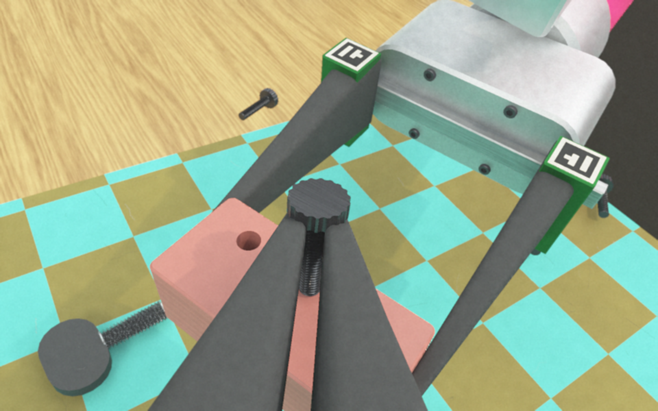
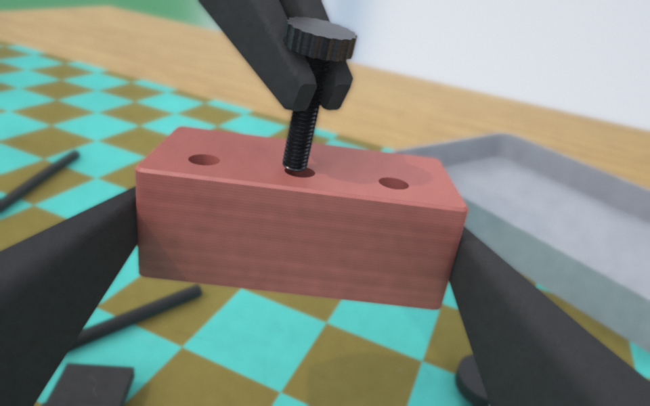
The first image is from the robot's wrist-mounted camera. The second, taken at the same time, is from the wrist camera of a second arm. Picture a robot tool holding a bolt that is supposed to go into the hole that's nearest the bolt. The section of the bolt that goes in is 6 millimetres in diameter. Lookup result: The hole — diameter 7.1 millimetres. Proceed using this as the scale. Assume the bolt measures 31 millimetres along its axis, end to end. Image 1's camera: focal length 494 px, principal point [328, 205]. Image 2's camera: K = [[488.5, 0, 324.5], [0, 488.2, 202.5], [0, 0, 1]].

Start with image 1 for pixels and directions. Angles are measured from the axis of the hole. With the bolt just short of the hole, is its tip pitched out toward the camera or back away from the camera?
Out toward the camera

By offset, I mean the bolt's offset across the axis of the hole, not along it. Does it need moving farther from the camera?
Yes.
